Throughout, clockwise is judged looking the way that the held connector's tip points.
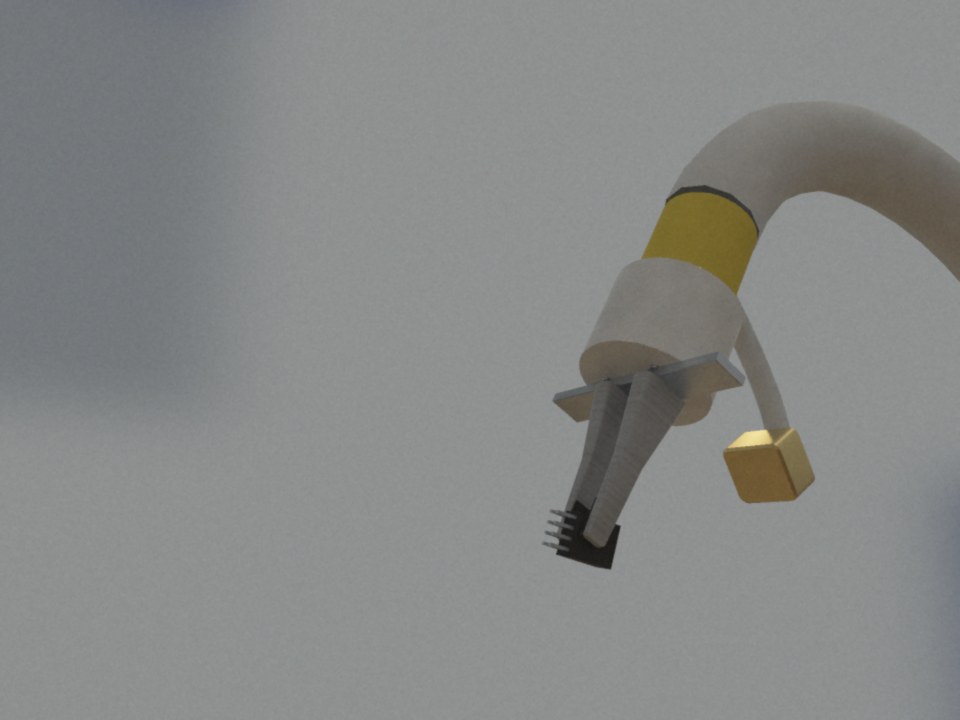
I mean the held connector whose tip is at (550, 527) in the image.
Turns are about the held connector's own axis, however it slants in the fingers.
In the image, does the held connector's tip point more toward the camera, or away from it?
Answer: Toward
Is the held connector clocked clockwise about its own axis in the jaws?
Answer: No
